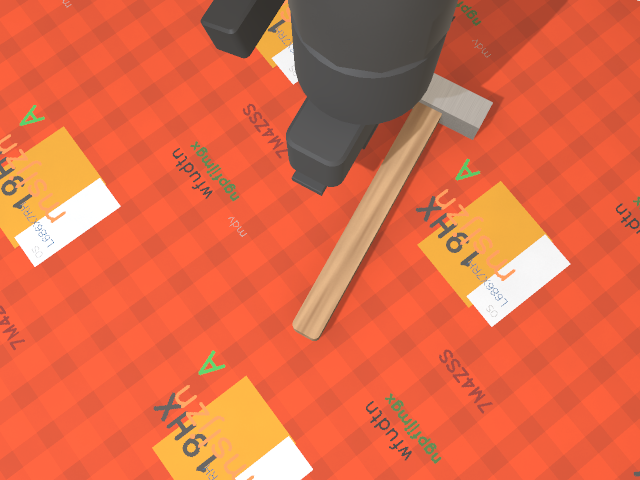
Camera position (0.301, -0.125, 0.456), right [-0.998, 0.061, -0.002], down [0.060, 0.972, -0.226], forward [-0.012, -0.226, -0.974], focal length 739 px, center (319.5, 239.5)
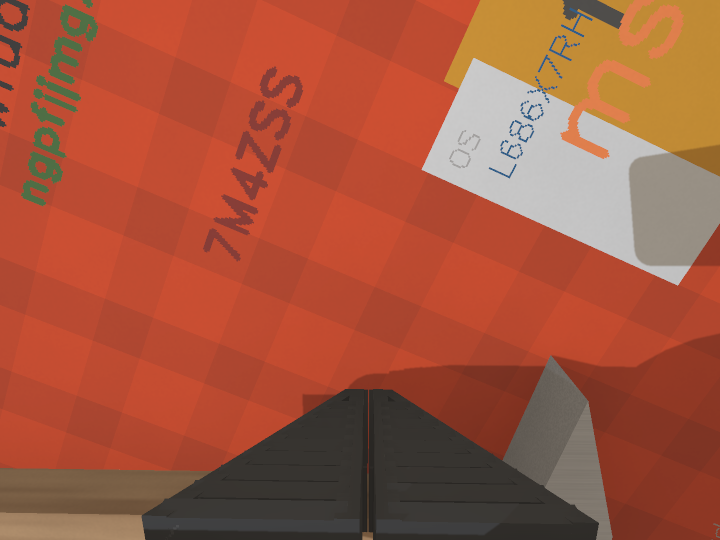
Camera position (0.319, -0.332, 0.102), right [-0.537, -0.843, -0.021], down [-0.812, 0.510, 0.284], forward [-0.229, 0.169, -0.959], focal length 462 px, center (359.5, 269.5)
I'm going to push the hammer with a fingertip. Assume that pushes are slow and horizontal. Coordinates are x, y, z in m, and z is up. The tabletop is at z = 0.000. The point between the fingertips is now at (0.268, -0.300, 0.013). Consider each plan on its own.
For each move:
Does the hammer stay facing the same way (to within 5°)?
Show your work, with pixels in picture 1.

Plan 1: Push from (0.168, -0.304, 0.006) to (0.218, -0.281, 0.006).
Center of mass: (430, 113)
Path: (508, 116) to (435, 154)
Looking along the push, its line passes 0.024 m left of the center of mass.
Pushing on the left turns it clockwise.
Answer: No.

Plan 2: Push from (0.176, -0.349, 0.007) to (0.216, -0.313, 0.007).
Center of mass: (430, 113)
Path: (488, 52) to (434, 107)
Looking along the push, its line passes 0.001 m right of the center of mass.
That leaves almost no lever to turn it.
Answer: Yes.

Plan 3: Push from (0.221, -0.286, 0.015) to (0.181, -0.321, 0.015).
Center of mass: (430, 113)
Path: (431, 142) to (488, 87)
Looking along the push, its line passes 0.015 m right of the center of mass.
Pushing on the right turns it counterclockwise.
Answer: No.
